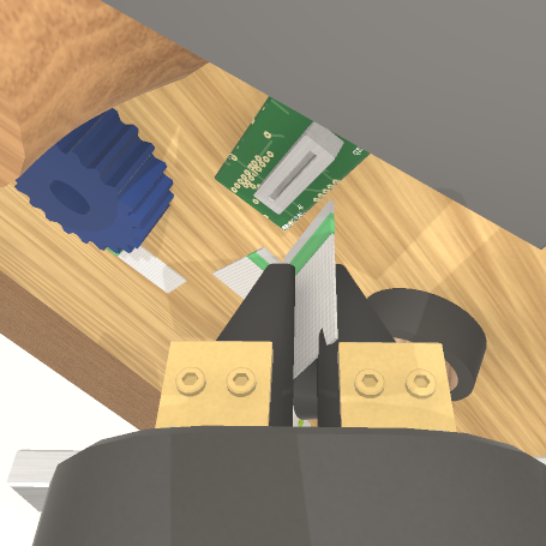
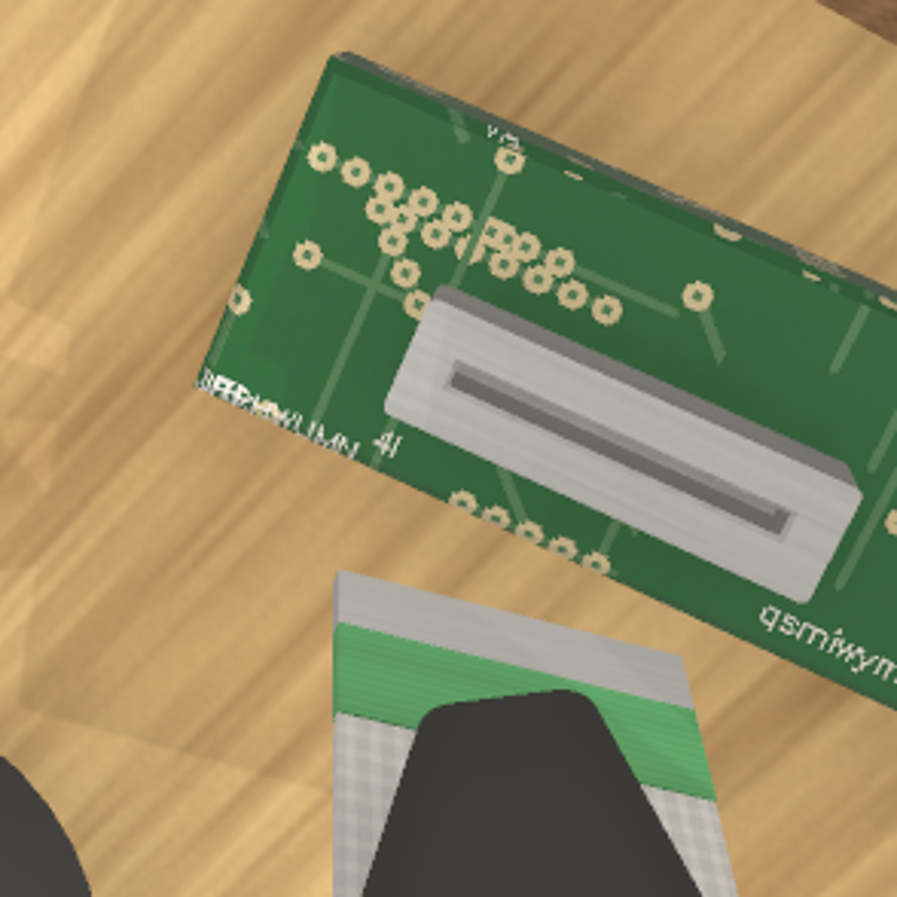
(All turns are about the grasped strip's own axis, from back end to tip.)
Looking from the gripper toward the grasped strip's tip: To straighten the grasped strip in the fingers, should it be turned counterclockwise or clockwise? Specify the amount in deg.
29.2° counterclockwise
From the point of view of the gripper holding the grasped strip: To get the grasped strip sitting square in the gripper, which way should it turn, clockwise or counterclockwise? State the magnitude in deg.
29.2° counterclockwise
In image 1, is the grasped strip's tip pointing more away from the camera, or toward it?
away
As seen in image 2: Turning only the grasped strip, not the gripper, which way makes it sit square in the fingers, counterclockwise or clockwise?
counterclockwise
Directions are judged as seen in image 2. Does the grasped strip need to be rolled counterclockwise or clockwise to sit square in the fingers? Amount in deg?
29.2° counterclockwise
